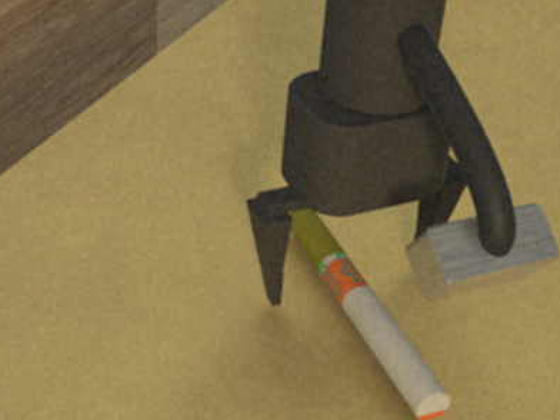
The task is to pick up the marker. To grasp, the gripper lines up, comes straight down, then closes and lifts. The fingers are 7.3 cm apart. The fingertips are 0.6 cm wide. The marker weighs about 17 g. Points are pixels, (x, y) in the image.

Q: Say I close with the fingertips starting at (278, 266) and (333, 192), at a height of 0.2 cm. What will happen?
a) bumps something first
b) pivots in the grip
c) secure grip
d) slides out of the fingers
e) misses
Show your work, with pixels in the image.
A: Way in: clear.
The fingers overlap it by 1.4 cm from their tips.
They meet a corner or a slope.
That's too steep for friction to hold.
Answer: d
